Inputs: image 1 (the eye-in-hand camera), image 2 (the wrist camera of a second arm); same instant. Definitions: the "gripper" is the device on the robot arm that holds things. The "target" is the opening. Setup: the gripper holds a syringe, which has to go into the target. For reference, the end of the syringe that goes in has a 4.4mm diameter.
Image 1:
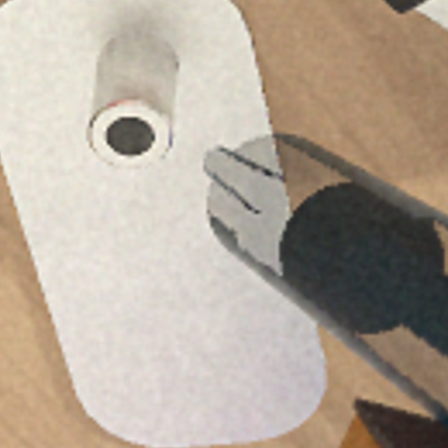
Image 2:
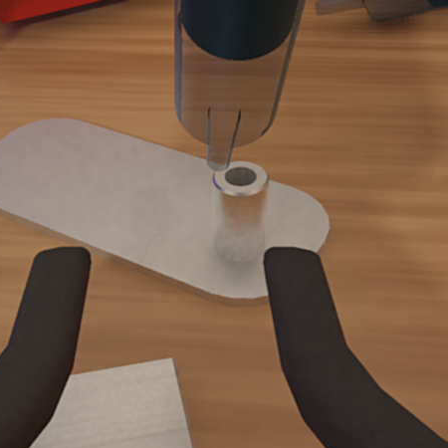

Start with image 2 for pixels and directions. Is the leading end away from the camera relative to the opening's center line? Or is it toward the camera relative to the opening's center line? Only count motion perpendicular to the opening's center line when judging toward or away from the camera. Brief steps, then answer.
Image 2: leading end at [218, 160], opening at [240, 176]
Image 1: leading end at [218, 162], opening at [129, 136]
Let g be the gap along the axis, d the offset away from image 2's camera, and s the offset to the right in image 2
s ≈ -3.5 mm
In image 2 it looks 2.3 mm out along the axis: 0.8 g + 0.6 d + 0.01 s = 2.3
In image 1 it looks 9.5 mm across the axis (right is positive): -0.69 d - 0.72 s = 9.5
Solving: g = 10.5 mm, d = -10.1 mm
Answer: toward
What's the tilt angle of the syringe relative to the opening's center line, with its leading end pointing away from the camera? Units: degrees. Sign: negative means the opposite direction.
29
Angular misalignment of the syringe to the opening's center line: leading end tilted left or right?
left
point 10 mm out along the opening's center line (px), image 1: [124, 187]
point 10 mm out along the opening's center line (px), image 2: [241, 126]
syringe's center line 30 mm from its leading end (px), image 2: [233, 43]
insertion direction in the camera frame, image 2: [0.05, 0.74, 0.67]
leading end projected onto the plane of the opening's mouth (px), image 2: [219, 214]
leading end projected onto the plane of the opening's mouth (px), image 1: [221, 109]
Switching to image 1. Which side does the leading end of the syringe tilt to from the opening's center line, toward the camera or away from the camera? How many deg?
away, 23°
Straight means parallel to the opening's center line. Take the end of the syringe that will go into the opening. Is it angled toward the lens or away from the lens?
Away from the lens
